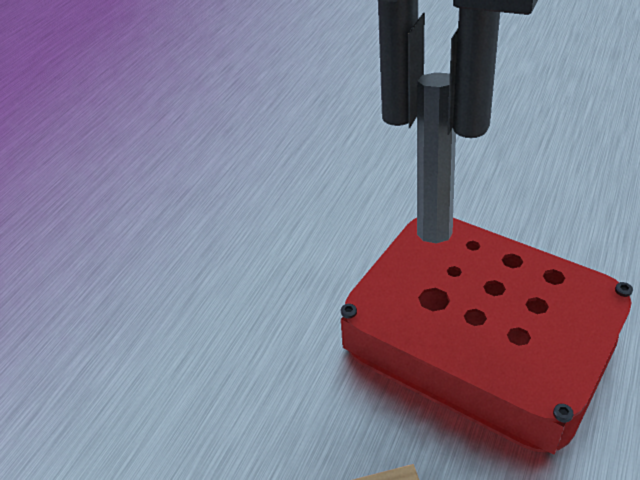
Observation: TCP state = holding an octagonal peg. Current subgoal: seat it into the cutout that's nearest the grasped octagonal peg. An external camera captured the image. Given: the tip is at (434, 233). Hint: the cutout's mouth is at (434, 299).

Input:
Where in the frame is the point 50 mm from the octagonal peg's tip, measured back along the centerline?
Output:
(436, 107)
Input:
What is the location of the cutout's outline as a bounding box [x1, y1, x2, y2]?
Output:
[418, 287, 449, 311]
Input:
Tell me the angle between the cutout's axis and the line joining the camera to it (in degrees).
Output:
41.2°
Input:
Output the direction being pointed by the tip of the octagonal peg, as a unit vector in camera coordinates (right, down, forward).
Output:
[0.08, 0.83, 0.55]
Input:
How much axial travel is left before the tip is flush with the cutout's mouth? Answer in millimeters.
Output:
42.9 mm
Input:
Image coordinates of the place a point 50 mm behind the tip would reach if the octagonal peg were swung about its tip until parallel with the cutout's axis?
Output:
(442, 120)
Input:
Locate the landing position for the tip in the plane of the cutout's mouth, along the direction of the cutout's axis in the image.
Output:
(429, 308)
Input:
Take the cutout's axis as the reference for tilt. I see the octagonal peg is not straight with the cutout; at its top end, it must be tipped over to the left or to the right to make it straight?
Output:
It must be tipped to the right.
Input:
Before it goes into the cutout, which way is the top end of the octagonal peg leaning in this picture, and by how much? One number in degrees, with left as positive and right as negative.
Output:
2.5°
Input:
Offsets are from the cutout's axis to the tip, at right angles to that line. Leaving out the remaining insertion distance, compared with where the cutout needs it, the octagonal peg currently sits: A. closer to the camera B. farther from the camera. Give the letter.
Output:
A
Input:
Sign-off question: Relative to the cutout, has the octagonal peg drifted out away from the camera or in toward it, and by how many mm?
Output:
In toward the camera, 5.4 mm
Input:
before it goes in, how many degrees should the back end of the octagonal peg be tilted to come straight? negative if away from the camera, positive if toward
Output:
+10.0°
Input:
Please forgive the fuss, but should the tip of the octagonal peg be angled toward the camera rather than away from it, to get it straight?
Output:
No
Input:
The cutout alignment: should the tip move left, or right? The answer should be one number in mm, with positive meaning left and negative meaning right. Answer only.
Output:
-1.7
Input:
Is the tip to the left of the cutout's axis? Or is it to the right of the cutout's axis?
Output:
left
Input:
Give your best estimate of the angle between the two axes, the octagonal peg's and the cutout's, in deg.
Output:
10.3°
